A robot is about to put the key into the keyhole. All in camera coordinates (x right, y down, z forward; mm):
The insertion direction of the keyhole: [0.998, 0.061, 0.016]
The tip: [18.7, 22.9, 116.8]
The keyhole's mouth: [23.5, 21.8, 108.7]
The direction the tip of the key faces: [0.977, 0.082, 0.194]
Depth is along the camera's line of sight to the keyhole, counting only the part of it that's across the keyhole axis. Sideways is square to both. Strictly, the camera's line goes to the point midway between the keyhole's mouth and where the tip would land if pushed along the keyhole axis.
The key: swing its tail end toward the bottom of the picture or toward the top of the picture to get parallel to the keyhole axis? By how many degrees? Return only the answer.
1° up
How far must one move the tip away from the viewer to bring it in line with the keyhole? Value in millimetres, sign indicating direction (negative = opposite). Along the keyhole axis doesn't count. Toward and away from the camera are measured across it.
-8.3
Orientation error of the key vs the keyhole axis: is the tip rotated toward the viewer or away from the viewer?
Away
